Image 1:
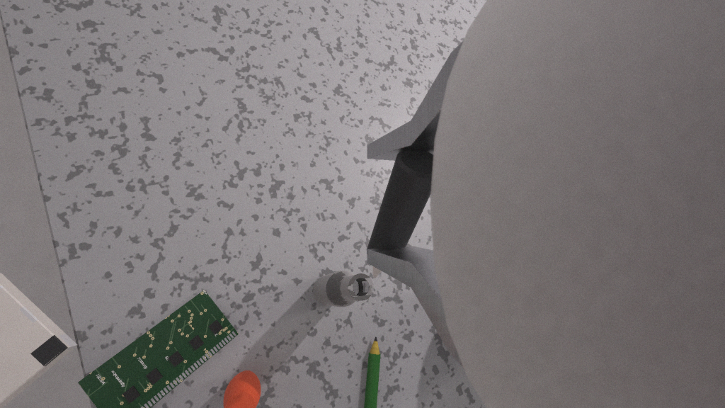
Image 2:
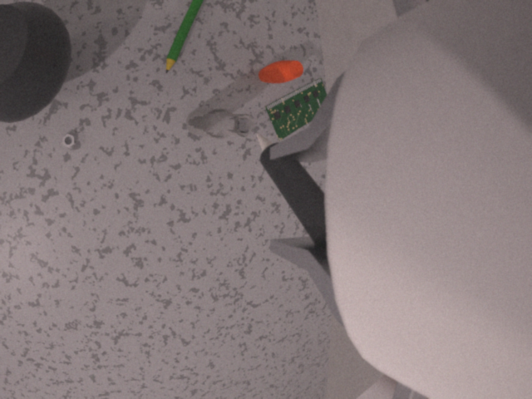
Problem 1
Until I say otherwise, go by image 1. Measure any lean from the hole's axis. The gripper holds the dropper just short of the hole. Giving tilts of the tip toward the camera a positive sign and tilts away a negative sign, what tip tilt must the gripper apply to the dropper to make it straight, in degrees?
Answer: +2°
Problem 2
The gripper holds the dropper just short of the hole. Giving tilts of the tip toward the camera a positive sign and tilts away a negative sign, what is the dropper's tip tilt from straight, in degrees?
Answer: -2°
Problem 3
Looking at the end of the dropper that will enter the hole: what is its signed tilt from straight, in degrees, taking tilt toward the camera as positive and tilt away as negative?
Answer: -2°
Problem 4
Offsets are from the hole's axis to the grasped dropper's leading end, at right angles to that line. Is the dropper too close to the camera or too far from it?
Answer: Too far
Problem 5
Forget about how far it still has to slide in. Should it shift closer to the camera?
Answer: Yes
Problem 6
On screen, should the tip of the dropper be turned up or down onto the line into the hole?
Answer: up
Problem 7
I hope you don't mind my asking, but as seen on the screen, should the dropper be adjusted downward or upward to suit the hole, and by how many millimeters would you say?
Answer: Downward, 4.1 mm
